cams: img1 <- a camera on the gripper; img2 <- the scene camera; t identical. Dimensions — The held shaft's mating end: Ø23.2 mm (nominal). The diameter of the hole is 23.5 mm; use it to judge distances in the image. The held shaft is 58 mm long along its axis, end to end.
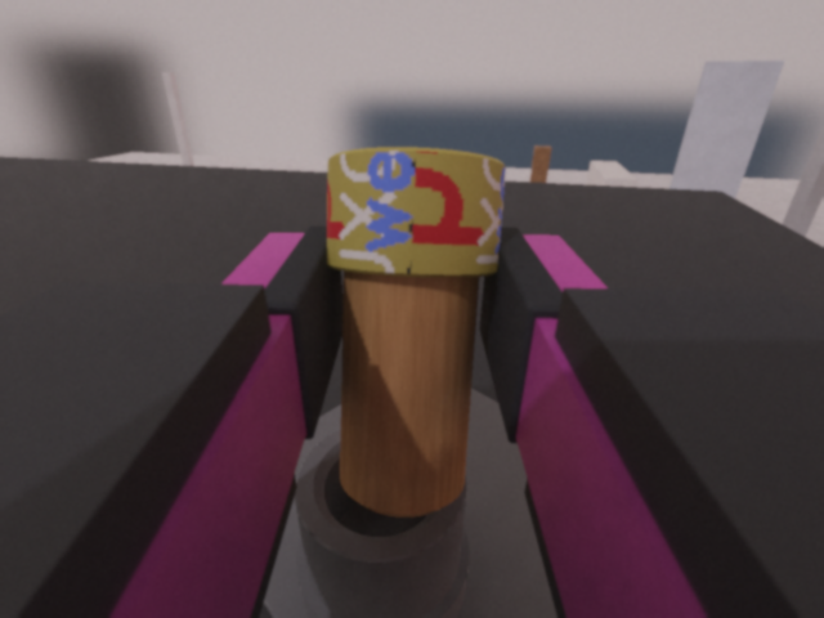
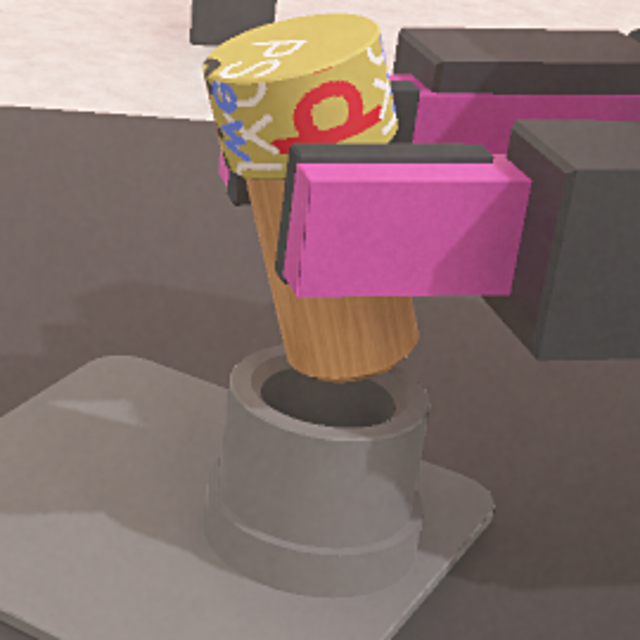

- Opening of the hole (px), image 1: (381, 476)
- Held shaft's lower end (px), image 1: (401, 483)
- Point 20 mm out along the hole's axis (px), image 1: (378, 400)
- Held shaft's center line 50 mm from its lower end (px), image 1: (414, 213)
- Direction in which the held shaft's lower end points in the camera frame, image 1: [-0.04, 0.98, 0.17]
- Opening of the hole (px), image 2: (329, 388)
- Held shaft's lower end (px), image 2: (353, 353)
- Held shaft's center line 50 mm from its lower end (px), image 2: (299, 91)
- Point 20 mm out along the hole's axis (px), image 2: (343, 284)
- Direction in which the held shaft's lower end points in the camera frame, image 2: [0.26, 0.87, 0.42]
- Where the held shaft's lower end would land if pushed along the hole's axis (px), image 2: (350, 375)
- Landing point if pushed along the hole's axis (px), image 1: (401, 499)
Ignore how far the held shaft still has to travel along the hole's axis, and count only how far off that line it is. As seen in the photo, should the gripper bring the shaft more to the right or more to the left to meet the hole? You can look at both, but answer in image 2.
It should bring it more to the left.
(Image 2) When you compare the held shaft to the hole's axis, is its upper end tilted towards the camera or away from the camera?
Towards
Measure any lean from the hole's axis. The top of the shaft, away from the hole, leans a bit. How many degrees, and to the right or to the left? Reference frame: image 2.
17° to the left
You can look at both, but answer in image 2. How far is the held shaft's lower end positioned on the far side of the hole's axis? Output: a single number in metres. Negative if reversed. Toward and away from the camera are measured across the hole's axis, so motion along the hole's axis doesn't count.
+0.0060
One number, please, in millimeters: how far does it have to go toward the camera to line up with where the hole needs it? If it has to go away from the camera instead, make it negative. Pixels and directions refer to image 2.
+6.0 mm
